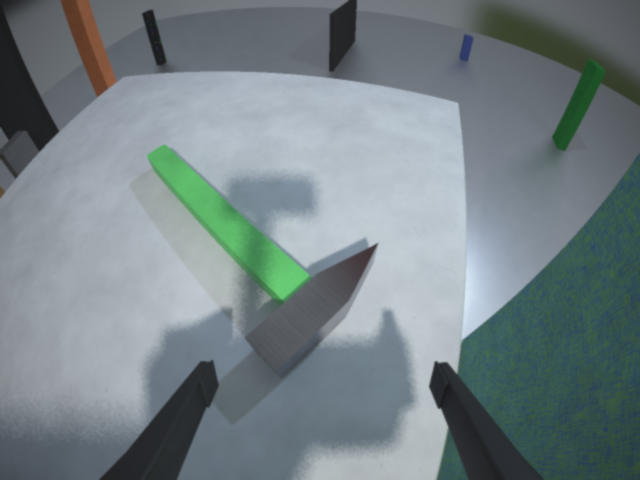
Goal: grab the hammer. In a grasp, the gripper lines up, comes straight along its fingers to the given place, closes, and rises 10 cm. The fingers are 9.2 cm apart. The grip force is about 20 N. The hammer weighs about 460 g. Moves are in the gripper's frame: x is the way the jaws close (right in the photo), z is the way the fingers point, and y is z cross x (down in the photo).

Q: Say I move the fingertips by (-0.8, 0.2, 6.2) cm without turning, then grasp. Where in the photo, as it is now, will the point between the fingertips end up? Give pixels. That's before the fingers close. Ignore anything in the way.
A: (310, 312)

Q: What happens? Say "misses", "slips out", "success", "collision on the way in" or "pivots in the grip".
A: success
